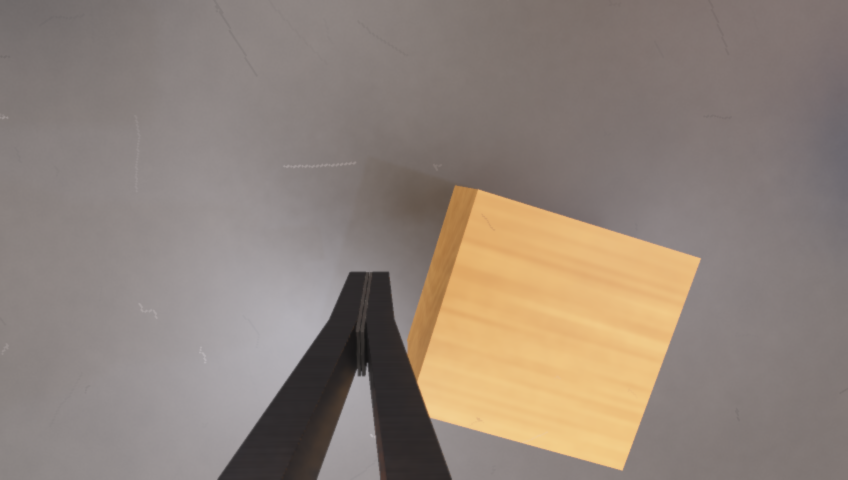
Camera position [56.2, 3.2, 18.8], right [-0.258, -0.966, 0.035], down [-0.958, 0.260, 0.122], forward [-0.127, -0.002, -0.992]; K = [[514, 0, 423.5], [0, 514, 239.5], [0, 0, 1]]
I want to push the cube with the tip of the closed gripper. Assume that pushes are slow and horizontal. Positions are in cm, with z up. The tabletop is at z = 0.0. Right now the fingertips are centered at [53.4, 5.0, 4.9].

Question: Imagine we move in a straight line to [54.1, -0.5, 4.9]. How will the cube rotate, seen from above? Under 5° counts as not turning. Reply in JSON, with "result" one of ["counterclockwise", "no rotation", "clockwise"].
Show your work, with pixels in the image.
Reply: The push goes from [369, 291] to [557, 216].
In the image, it goes mostly right.
The center of mass is at [526, 306]. Projected to the push's height, it's at [541, 322].
The push's line passes above the center of mass.
Pushing right, above the center of mass, turns it clockwise.
Answer: {"result": "clockwise"}
